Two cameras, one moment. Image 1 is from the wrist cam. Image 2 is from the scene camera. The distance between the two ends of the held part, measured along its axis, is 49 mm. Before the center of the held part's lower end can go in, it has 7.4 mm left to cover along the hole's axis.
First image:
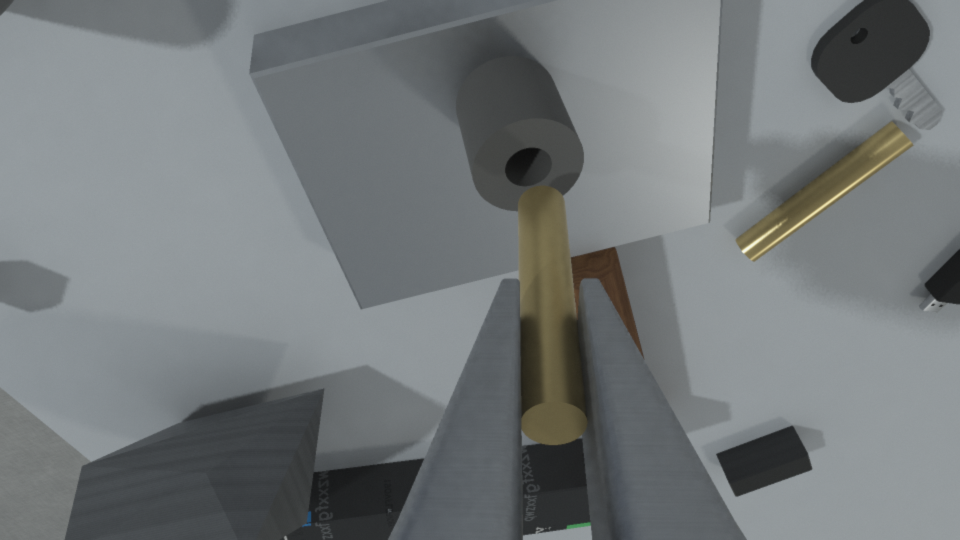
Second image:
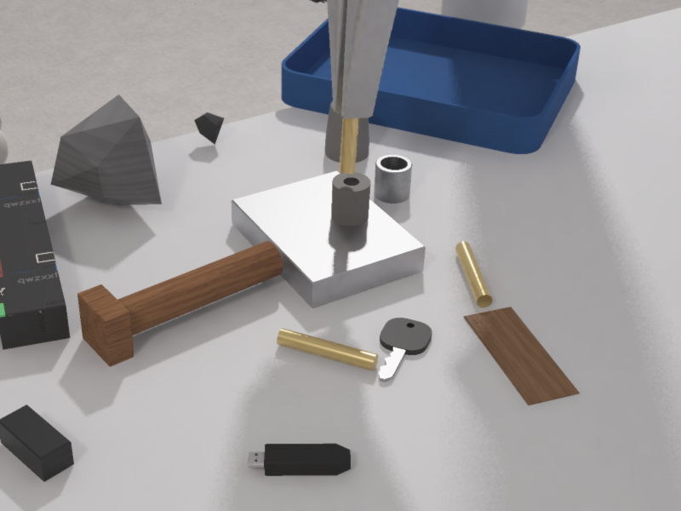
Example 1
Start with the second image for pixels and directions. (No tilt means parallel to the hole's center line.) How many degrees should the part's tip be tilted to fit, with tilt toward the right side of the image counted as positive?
2°

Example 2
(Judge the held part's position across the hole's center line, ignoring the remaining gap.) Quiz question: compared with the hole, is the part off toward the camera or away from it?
Toward it

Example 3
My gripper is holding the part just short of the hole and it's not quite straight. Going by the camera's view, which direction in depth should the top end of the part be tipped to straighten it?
Toward the camera

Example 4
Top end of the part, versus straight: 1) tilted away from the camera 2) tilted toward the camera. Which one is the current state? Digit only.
1
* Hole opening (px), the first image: (528, 167)
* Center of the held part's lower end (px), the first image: (541, 205)
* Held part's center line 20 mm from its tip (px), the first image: (545, 276)
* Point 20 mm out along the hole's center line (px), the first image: (553, 240)
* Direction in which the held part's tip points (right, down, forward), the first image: [0.03, -0.63, 0.78]
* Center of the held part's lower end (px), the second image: (347, 171)
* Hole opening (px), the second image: (351, 181)
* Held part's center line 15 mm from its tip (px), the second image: (349, 144)
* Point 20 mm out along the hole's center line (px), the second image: (352, 148)
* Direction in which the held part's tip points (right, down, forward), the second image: [-0.07, 0.93, 0.37]
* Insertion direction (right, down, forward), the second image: [-0.03, 0.83, 0.56]
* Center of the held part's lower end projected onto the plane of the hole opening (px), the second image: (346, 183)
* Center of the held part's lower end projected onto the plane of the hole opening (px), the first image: (532, 180)

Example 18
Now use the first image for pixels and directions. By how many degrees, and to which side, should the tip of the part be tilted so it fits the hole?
9° to the left

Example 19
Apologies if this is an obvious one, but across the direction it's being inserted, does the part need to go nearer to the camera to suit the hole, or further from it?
nearer

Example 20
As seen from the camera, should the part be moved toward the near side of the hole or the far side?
near
